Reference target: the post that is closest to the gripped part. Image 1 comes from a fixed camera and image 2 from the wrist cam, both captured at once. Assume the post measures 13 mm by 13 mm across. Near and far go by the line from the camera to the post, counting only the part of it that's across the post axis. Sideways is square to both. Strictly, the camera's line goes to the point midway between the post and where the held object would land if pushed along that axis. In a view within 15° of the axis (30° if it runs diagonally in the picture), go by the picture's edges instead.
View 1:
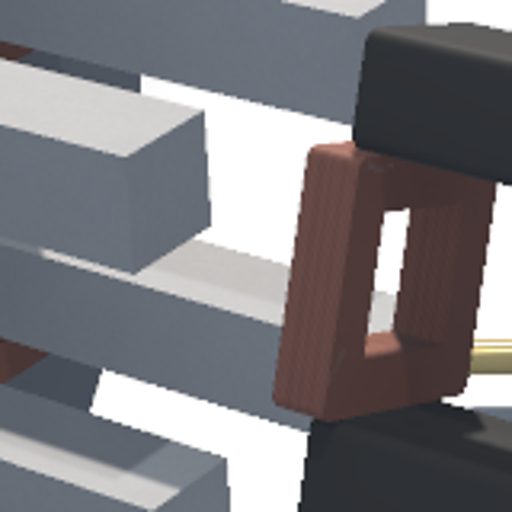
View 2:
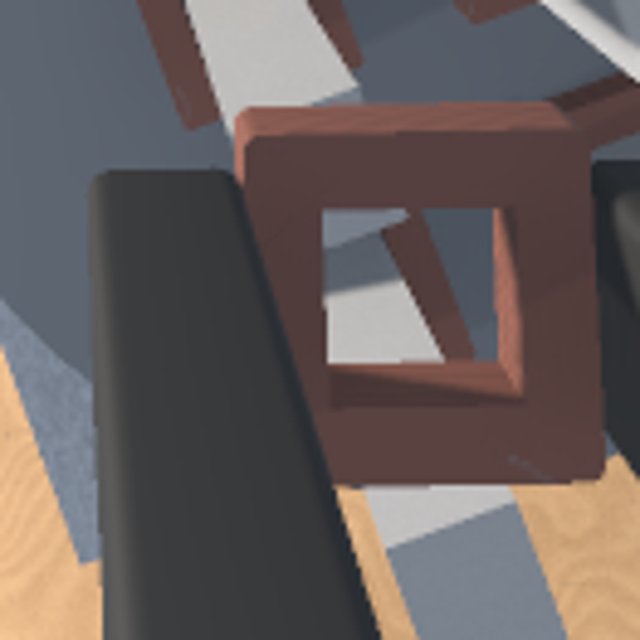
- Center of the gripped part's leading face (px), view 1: (362,265)
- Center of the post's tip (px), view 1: (169,192)
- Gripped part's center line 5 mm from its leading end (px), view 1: (405,277)
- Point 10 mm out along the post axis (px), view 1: (250,213)
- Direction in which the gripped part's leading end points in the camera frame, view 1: [-0.75, -0.19, 0.63]
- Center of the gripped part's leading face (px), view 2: (403,268)
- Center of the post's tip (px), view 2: (318,176)
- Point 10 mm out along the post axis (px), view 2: (339,223)
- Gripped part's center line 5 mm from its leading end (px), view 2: (419,300)
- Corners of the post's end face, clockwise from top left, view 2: (228,134), (358,86), (408,218), (278,267)
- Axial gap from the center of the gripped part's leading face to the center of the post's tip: 22 mm
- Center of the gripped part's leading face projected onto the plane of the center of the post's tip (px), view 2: (344,155)
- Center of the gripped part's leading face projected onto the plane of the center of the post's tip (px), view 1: (177,215)
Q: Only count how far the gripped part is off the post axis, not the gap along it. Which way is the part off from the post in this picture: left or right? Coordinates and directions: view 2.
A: right
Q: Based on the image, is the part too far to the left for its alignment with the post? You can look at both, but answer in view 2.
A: No
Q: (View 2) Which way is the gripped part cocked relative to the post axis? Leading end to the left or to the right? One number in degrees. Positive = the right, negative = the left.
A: 0
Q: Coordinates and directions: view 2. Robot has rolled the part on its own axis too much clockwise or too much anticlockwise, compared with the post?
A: clockwise
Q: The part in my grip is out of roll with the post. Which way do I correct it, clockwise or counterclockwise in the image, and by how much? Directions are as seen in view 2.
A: Counterclockwise, by 19°.
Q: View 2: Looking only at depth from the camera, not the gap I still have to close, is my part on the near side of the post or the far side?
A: It's on the near side.
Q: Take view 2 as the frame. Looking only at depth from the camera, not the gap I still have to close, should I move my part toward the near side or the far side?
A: Toward the far side.
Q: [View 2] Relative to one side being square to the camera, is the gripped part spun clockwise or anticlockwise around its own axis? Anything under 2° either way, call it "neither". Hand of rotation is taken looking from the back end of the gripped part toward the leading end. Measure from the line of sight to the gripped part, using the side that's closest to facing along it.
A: Clockwise
